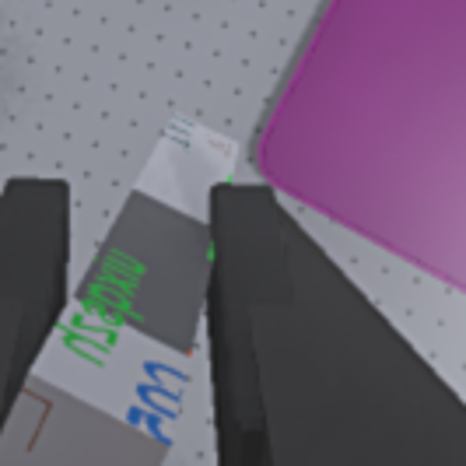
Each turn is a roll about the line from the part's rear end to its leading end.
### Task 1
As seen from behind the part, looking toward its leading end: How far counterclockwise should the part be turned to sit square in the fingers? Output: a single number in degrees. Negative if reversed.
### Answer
23
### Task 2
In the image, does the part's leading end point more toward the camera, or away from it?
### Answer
away
